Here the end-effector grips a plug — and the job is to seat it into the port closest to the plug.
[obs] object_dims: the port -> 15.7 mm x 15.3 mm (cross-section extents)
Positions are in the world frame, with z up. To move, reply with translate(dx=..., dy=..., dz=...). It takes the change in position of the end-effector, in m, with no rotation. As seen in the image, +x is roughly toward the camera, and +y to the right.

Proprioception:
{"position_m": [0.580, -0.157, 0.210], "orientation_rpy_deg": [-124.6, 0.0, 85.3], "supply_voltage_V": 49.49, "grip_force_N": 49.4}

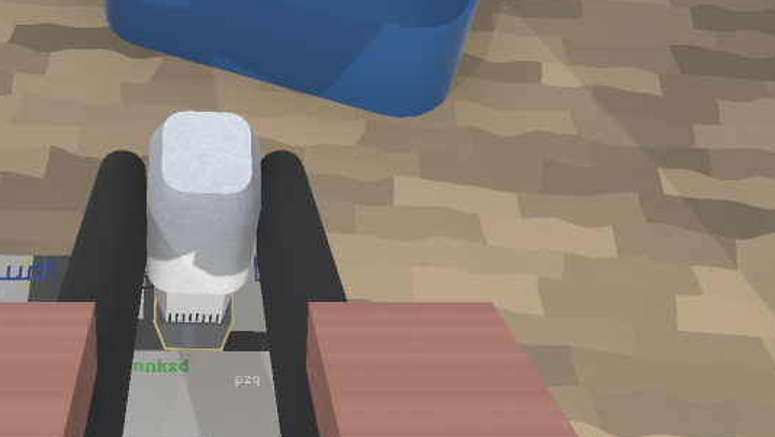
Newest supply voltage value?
49.49 V

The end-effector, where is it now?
[0.580, -0.157, 0.210]

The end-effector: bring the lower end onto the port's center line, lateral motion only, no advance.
translate(dx=-0.001, dy=0.000, dz=0.000)

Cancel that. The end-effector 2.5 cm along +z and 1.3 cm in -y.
translate(dx=0.000, dy=-0.013, dz=0.025)
